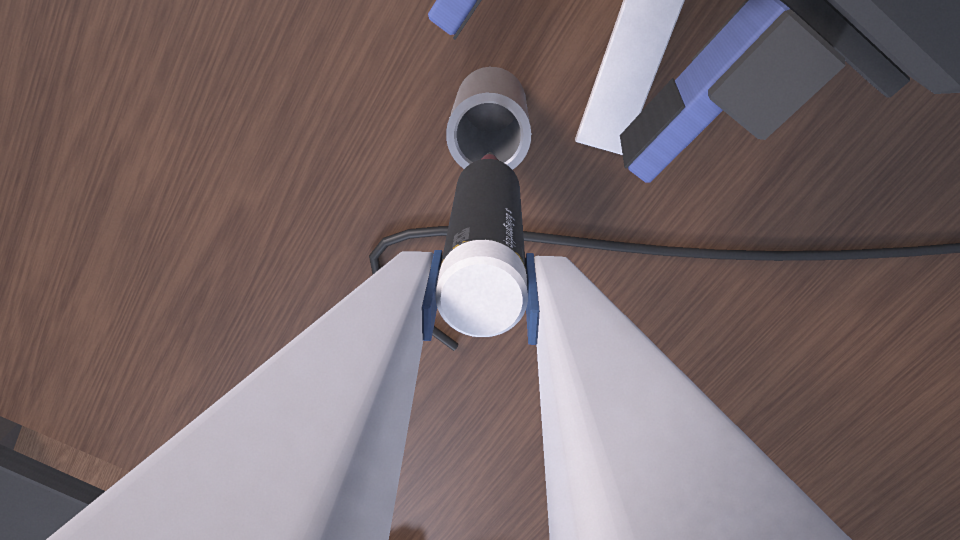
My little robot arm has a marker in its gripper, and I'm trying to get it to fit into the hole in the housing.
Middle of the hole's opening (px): (488,136)
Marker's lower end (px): (490,154)
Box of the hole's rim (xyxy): [456, 103, 520, 167]
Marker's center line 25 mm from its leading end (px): (488,181)
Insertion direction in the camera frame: [0.03, -0.45, 0.89]
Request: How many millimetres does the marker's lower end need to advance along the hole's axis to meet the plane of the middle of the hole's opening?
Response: Unclear from nearly end-on: about 0 to 16 mm. A side view would settle it.
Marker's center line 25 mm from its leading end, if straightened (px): (488,181)
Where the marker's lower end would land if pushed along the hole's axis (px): (490,152)
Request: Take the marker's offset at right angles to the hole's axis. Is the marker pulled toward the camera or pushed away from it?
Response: pushed
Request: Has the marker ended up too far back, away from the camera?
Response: Yes
